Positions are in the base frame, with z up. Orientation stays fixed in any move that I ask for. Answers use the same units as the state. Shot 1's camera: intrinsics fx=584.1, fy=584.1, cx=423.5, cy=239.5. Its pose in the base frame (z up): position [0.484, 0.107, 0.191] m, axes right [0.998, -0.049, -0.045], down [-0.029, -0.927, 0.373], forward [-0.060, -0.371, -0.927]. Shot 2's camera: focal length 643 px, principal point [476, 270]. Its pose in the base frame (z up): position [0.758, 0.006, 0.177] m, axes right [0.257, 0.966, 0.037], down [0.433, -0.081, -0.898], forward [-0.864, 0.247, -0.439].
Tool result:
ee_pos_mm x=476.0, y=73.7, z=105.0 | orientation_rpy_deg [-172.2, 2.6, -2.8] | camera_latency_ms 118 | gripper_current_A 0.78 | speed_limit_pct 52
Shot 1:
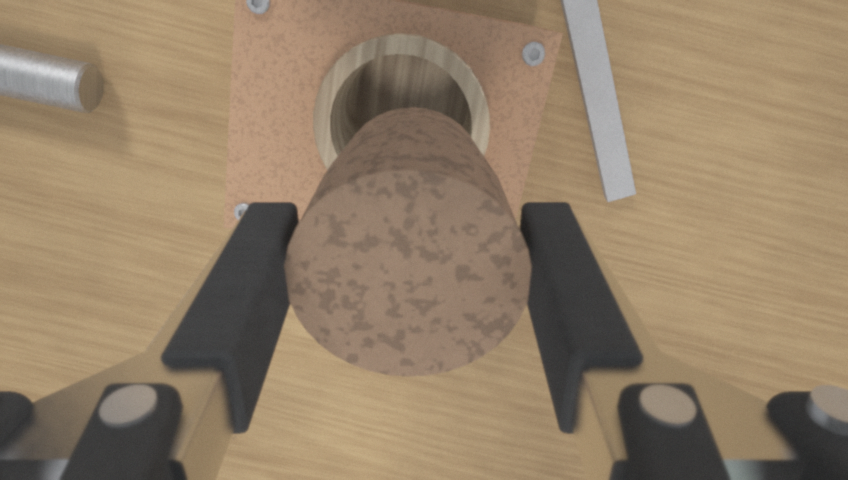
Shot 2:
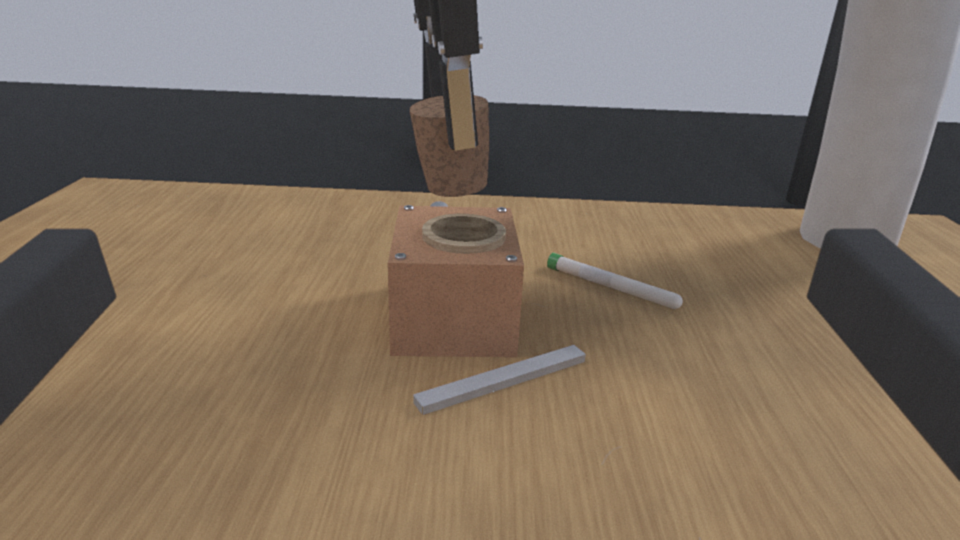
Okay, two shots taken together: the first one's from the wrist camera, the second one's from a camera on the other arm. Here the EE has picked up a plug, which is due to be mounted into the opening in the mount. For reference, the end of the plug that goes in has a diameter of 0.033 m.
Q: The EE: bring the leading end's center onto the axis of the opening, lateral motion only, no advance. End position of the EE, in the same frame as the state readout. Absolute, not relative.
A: x=471.9, y=78.6, z=105.0
